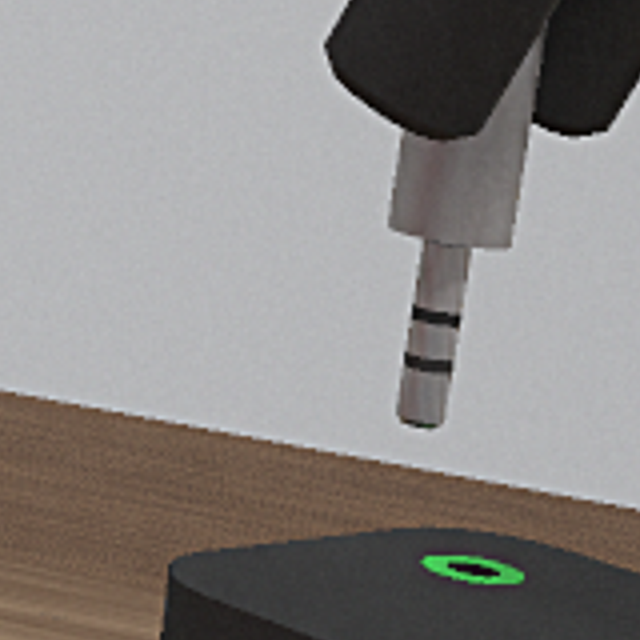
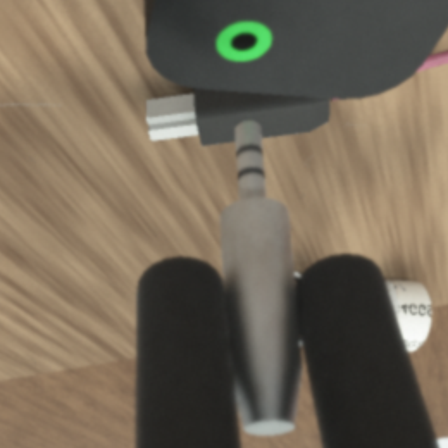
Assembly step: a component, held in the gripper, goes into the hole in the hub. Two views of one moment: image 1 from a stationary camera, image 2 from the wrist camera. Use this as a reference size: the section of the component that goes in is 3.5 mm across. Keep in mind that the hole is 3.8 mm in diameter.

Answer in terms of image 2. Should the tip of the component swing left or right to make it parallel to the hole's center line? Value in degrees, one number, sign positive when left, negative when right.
+1
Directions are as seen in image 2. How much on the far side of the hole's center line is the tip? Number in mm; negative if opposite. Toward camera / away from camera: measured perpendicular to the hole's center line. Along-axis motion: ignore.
+5.5
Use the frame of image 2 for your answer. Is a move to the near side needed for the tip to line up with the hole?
Yes
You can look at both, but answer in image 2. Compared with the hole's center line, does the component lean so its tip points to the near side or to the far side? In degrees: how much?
Far side, 2°
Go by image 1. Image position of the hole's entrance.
[473, 570]
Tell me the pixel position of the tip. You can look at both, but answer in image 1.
[418, 424]
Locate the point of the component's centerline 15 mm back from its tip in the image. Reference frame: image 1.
[451, 222]
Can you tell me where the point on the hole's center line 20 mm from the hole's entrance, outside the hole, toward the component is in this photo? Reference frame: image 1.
[507, 296]
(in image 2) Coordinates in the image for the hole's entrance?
[243, 41]
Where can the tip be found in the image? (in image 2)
[247, 126]
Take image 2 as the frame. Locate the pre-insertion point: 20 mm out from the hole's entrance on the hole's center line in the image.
[257, 170]
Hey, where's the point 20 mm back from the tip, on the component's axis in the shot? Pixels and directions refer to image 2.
[257, 257]
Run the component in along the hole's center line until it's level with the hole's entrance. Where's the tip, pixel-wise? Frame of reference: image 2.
[241, 69]
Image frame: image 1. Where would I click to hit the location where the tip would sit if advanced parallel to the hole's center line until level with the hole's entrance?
[403, 550]
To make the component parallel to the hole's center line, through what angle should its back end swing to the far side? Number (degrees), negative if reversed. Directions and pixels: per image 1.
-1
